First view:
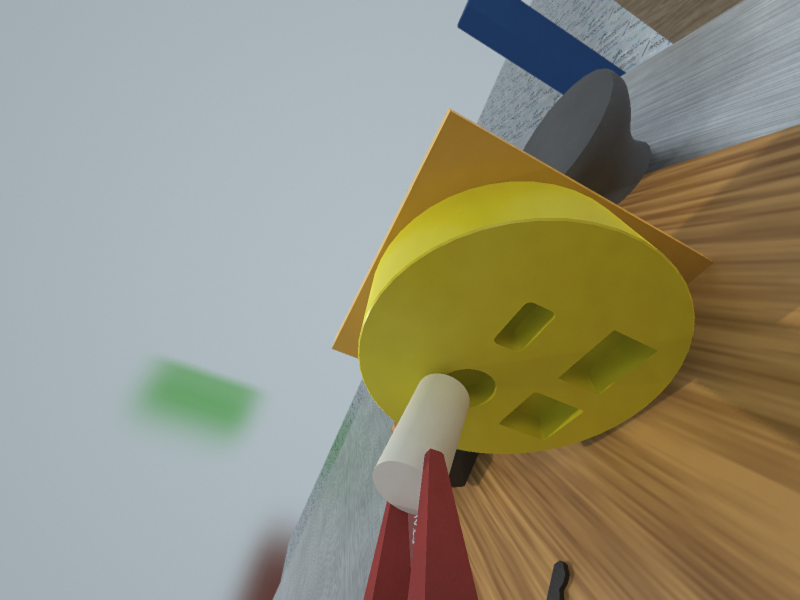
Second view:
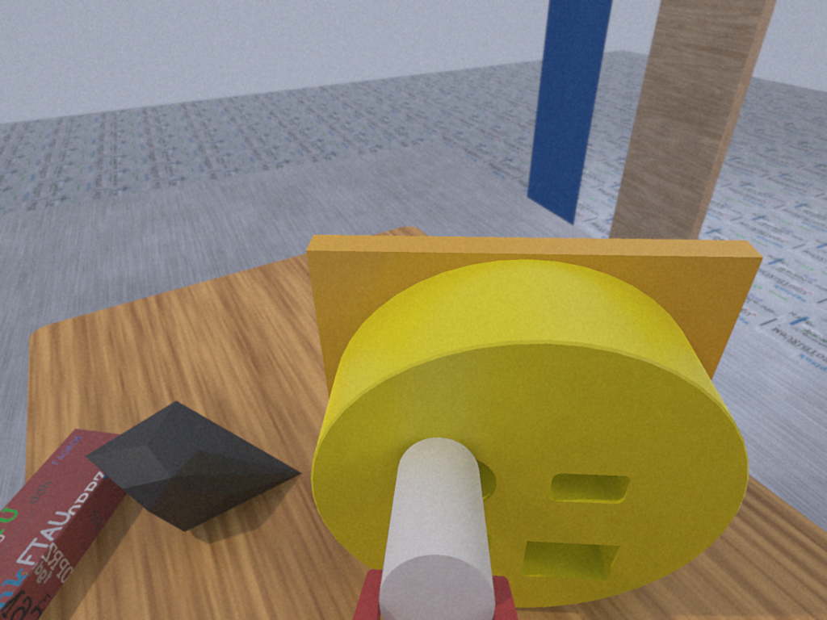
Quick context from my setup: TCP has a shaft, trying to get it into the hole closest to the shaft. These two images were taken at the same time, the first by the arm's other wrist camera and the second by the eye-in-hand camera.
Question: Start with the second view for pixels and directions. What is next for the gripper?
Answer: Swing the shaft's rear end 20.4° farther from the camera, pivoting on its tip. Move the shaft 4 mm right and 9 mm farther from the camera. Then push it straight in.
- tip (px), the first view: (442, 395)
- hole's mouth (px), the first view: (466, 389)
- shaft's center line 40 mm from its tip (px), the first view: (410, 476)
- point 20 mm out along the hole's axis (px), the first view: (471, 431)
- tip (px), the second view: (438, 474)
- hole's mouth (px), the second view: (453, 483)
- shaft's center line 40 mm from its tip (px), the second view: (436, 585)
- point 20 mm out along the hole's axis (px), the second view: (453, 548)
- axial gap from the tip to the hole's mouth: 4 mm
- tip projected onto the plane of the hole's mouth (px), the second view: (438, 462)
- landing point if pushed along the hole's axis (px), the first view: (442, 388)
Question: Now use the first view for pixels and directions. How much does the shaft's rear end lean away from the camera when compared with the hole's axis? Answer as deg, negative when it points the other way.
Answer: -12.4
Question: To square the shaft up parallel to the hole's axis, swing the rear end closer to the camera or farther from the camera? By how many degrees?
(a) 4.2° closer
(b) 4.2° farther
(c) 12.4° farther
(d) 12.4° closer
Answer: c
